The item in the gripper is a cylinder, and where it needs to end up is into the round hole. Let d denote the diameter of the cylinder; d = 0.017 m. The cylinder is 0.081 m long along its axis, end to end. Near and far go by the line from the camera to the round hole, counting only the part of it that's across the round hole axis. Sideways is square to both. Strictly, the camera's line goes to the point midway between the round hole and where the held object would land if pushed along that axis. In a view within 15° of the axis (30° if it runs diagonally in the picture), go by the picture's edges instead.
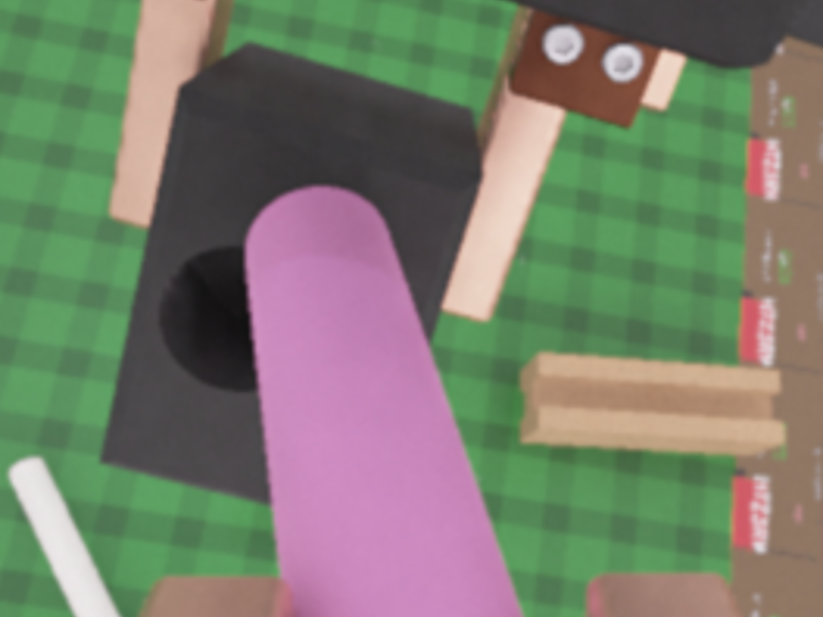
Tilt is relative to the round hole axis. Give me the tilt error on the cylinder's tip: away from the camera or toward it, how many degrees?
Toward the camera, 7°
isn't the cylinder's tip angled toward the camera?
yes
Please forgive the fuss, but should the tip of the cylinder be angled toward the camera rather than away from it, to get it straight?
No
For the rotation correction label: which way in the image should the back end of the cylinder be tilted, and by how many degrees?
Left, 16°
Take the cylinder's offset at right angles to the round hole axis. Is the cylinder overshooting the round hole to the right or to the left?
right
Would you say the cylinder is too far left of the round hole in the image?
No
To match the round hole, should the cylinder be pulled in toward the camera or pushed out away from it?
Pushed out
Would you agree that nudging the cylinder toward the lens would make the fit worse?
Yes
